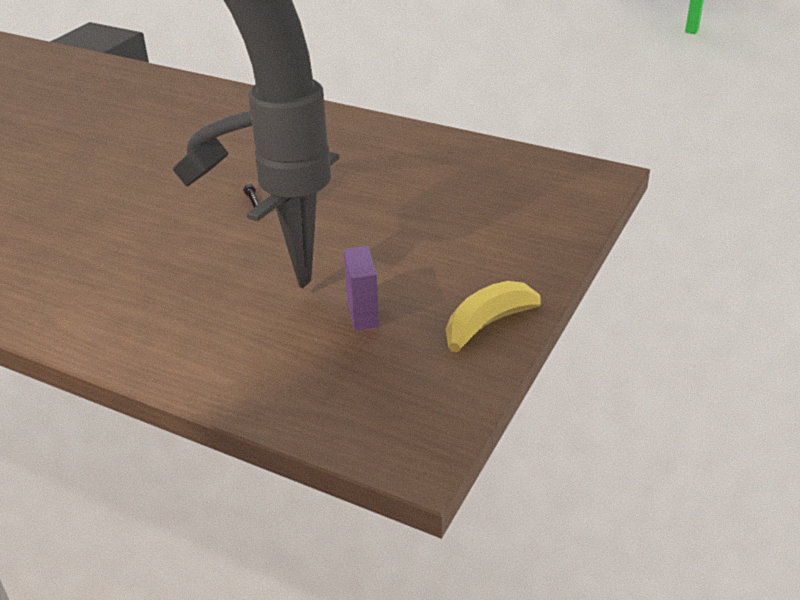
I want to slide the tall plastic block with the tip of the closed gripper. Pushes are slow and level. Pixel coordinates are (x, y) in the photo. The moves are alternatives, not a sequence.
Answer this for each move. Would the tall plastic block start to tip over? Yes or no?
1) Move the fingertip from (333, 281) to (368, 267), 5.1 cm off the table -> Yes
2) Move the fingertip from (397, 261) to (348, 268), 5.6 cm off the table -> Yes
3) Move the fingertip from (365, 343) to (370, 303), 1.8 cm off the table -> No
